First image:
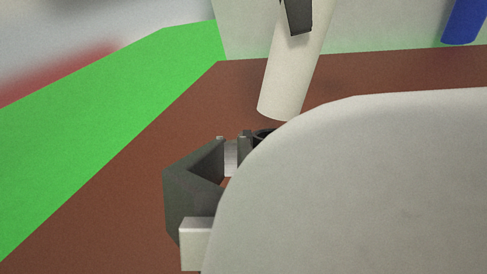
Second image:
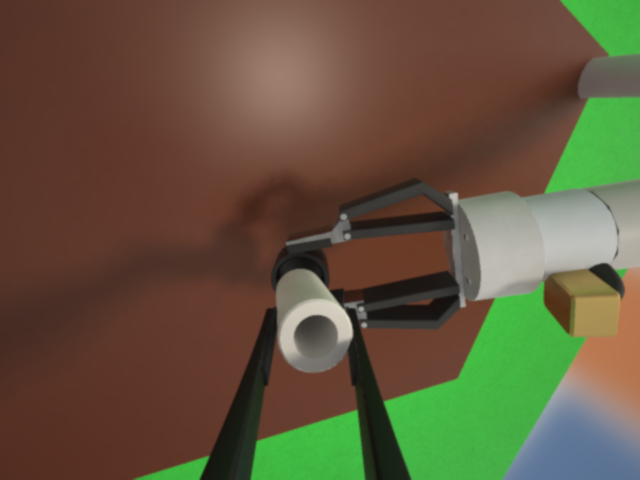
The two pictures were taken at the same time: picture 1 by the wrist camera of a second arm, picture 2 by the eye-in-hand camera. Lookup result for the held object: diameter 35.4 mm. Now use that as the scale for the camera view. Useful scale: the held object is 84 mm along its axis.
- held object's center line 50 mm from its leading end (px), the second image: (307, 313)
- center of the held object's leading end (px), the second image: (299, 292)
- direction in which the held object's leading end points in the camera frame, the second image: [-0.15, -0.07, 0.99]
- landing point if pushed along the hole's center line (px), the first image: (276, 134)
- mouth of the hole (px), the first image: (278, 133)
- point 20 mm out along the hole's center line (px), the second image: (298, 291)
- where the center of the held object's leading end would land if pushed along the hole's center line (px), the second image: (301, 281)
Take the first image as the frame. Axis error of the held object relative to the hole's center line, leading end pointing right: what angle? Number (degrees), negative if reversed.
-13
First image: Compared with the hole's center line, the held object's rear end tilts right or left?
right
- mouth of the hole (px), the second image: (300, 279)
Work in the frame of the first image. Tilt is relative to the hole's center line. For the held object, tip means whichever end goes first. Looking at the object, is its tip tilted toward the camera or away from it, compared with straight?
away
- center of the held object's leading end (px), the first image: (277, 112)
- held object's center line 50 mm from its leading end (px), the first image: (295, 48)
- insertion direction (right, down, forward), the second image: [0.00, -0.30, 0.95]
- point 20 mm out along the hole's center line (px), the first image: (279, 110)
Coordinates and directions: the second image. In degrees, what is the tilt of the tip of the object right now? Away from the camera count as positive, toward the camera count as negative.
+15°
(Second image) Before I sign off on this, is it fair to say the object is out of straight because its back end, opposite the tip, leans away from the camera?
No
